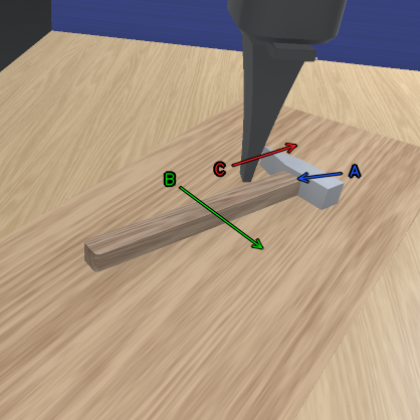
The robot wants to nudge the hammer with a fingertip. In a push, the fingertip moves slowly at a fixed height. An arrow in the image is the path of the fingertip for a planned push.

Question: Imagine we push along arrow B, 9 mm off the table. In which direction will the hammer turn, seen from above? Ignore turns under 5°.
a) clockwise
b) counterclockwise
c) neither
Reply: b
